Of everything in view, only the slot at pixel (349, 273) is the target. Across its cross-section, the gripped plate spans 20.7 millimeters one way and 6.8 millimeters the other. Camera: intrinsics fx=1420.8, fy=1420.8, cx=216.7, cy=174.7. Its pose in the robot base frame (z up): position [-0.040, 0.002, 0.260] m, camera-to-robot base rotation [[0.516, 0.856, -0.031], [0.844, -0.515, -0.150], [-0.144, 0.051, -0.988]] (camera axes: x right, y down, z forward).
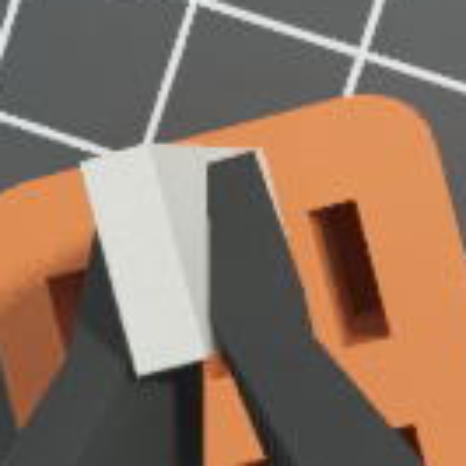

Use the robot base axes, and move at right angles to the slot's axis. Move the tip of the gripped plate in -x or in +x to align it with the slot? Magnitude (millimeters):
+x, 14 mm

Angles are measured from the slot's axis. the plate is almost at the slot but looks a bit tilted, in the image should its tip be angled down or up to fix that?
its tip should be angled up.

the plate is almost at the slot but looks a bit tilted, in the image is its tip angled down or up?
its tip is angled down.

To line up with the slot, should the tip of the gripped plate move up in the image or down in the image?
down

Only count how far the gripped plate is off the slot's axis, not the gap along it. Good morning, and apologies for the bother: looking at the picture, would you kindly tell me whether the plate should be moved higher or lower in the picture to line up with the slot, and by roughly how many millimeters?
Lower, by 8 mm

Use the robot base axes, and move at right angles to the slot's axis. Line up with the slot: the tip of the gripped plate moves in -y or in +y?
+y

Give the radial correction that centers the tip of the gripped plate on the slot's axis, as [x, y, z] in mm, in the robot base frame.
[13.6, 7.5, 0.0]

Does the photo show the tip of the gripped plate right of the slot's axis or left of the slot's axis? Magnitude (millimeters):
left, 13 mm

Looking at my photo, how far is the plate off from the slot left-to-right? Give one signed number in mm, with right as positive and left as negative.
-13 mm

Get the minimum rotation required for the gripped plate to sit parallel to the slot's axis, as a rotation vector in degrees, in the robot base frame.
[0, 3, 0]

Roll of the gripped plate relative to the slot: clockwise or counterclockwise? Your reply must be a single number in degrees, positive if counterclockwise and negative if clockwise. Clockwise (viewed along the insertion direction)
1
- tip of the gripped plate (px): (259, 221)
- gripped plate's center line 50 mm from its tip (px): (202, 240)
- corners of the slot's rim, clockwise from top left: (306, 211), (355, 198), (392, 336), (343, 348)
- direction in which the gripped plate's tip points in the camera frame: [0.16, -0.01, 0.99]
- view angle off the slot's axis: 8°
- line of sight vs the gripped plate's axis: 8°
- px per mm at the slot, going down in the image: 6.6

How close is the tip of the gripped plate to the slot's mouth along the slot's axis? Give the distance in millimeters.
Can't tell exactly from nearly end-on: about 0 to 14 mm. A side view would help.
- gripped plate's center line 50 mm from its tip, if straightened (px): (210, 257)
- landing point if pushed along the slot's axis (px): (260, 221)
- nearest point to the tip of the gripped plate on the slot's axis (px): (349, 274)
